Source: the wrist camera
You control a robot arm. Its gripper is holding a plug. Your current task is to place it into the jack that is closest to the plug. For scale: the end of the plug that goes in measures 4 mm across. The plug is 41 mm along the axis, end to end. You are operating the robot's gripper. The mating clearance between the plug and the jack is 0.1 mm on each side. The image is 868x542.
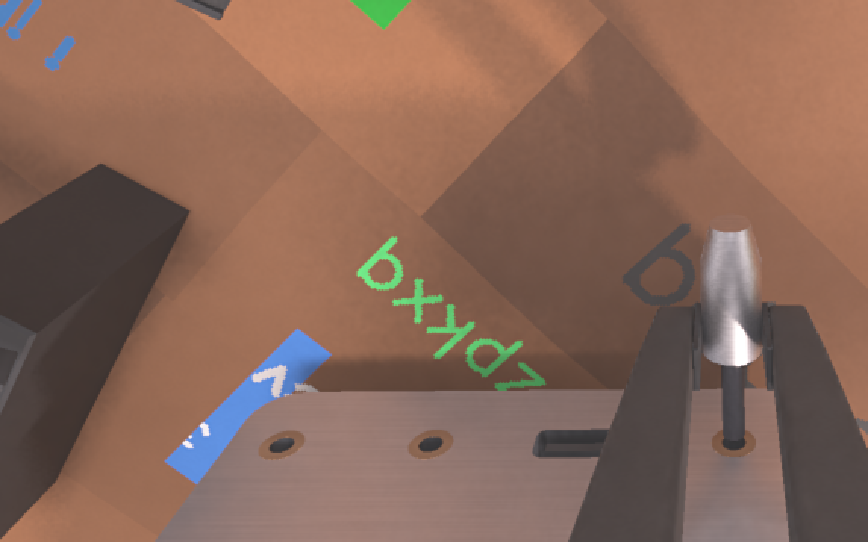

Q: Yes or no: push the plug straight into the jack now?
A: Yes. It's lined up and straight, so guide it straight in.

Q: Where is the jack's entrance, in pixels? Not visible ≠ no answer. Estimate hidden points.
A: (733, 442)

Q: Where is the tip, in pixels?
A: (733, 435)

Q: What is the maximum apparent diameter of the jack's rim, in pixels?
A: 24 px

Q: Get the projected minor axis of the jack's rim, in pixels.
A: 16 px

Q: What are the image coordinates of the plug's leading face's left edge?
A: (725, 435)

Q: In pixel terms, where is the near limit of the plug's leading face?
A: (733, 441)

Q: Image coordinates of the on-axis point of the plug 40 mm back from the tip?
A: (730, 231)

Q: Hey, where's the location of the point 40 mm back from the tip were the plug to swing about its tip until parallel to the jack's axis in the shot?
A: (730, 231)

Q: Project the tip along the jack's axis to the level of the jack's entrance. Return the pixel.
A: (734, 442)
